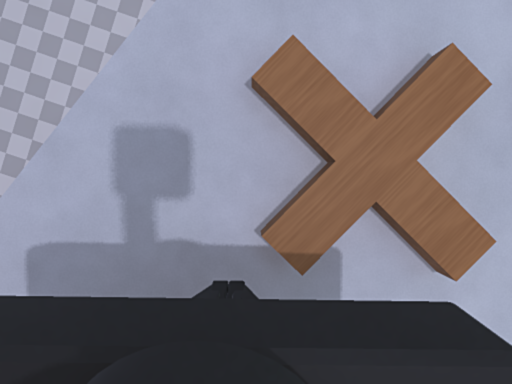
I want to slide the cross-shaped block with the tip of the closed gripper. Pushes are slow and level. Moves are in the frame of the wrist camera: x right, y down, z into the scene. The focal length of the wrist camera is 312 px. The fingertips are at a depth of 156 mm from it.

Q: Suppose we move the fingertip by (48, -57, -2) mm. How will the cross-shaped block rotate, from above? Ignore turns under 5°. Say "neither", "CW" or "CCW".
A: CW
